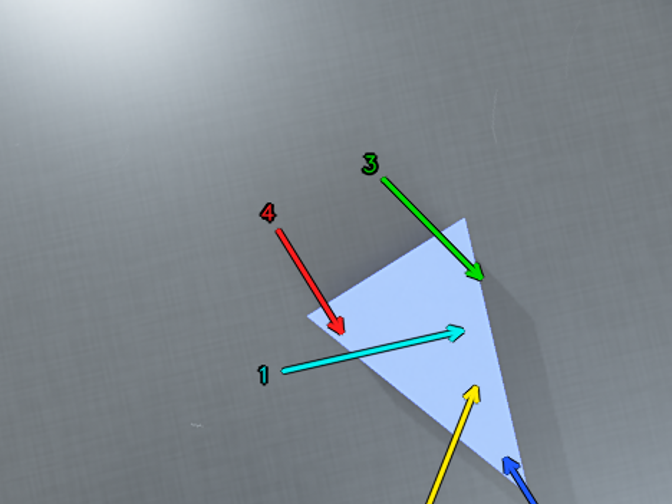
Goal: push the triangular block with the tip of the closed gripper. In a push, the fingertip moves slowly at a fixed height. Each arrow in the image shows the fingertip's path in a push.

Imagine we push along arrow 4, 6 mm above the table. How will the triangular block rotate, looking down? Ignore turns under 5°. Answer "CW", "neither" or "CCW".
CCW
